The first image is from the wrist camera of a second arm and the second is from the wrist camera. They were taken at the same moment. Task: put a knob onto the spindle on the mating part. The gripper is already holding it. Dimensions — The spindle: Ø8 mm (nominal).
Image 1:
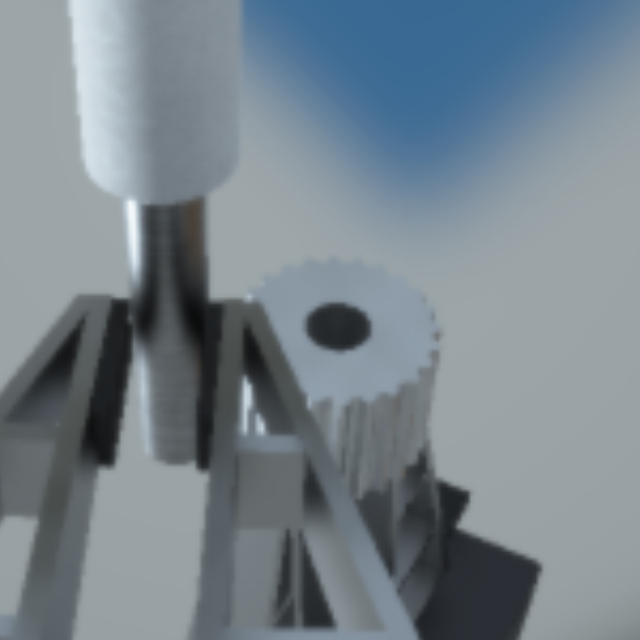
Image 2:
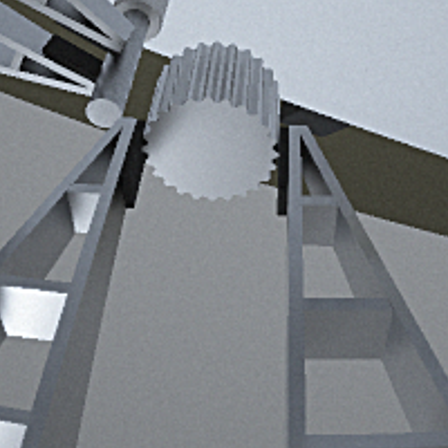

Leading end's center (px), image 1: (338, 326)
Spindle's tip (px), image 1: (177, 437)
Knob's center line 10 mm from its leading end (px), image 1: (333, 381)
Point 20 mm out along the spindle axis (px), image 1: (183, 538)
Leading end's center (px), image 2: (218, 93)
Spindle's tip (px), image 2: (103, 113)
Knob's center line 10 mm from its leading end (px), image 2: (214, 123)
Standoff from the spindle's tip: 0.9 mm
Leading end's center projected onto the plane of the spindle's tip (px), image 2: (218, 91)
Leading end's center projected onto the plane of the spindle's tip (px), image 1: (338, 321)
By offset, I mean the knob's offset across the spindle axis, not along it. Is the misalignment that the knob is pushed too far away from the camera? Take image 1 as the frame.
Yes
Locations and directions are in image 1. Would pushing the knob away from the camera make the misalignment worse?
Yes
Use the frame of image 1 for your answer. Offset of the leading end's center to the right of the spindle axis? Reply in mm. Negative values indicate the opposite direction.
18.6
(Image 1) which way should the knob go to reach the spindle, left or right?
left
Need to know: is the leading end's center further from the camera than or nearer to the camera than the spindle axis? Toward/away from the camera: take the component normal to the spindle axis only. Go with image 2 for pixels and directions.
Nearer
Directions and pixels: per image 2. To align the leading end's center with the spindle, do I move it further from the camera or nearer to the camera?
Further
